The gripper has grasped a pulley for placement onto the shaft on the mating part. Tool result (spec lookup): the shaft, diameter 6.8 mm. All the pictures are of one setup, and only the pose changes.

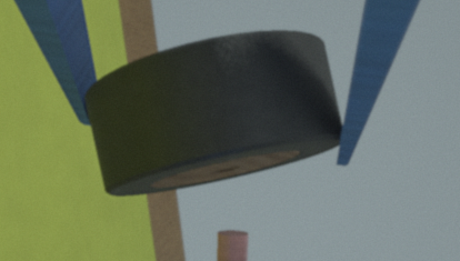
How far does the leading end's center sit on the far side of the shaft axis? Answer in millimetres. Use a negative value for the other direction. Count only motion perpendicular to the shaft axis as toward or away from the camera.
2.9

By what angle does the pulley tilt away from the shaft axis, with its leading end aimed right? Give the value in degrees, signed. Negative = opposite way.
14

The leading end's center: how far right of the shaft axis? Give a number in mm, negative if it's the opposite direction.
-2.1
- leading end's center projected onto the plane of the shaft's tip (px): (223, 230)
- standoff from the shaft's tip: 13.2 mm

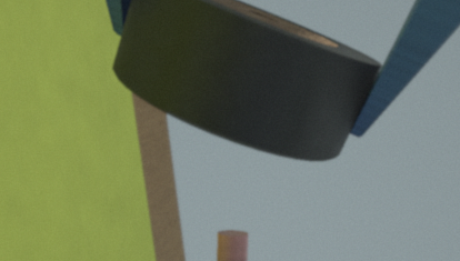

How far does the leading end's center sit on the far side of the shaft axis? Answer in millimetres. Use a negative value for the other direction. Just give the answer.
6.6

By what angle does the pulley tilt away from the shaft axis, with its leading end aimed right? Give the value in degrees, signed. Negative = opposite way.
-19

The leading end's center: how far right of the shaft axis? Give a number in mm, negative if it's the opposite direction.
-2.0
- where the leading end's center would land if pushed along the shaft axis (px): (224, 227)
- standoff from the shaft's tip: 26.3 mm

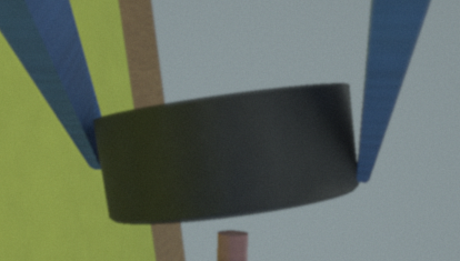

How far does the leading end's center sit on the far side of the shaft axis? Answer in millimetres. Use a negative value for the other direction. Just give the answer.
-1.4

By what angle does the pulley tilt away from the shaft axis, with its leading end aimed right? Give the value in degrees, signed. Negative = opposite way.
9

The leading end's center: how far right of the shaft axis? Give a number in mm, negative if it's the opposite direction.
-0.2
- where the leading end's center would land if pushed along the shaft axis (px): (232, 234)
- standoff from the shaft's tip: 7.0 mm

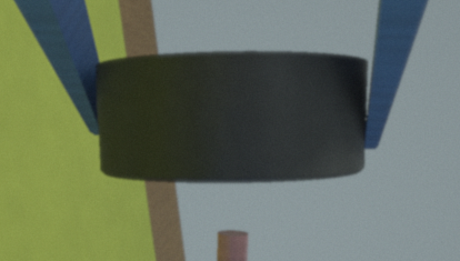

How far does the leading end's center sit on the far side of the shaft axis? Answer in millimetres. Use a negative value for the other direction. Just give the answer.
-5.6

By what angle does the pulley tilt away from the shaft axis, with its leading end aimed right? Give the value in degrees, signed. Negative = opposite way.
2

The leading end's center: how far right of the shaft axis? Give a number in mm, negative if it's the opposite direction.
-0.8
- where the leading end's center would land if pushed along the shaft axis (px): (229, 238)
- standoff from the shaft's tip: 14.0 mm

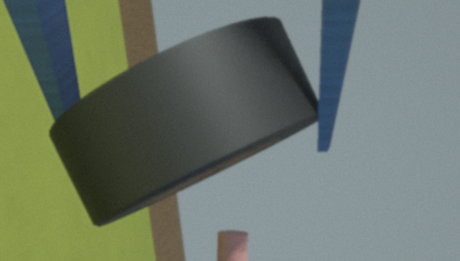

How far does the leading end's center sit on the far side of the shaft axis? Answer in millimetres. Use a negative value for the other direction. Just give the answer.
-2.5

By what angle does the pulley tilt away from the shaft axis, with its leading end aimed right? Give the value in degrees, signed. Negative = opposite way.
28

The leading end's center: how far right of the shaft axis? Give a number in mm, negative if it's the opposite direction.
-5.3
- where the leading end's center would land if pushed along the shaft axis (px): (208, 234)
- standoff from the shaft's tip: 12.9 mm

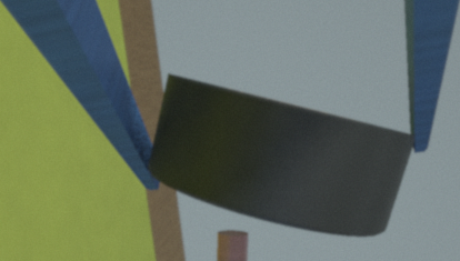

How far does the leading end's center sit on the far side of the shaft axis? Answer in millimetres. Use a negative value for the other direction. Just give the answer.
2.4

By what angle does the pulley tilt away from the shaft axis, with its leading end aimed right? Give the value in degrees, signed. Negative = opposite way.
-12

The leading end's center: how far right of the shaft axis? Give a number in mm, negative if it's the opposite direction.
6.7
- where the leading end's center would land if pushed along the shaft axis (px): (263, 232)
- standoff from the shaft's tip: 7.6 mm

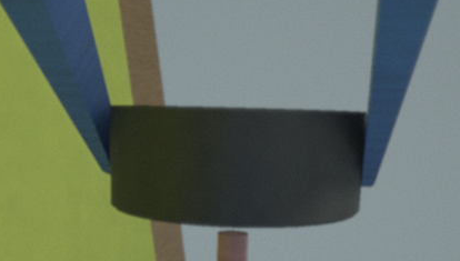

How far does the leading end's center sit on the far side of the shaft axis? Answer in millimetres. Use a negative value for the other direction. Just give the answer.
0.0

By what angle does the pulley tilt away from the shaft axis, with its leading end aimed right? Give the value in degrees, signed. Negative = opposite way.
0

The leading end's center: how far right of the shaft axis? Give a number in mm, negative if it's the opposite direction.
0.0
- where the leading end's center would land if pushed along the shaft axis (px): (232, 233)
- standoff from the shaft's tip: 5.9 mm

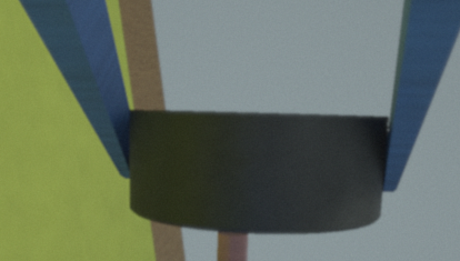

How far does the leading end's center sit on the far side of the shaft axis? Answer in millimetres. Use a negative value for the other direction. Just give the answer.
-0.8

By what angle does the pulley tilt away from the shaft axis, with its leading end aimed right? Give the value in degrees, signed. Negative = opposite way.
0

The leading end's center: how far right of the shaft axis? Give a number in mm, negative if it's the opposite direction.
4.2
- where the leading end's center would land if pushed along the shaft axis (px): (252, 234)
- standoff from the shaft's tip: 5.1 mm
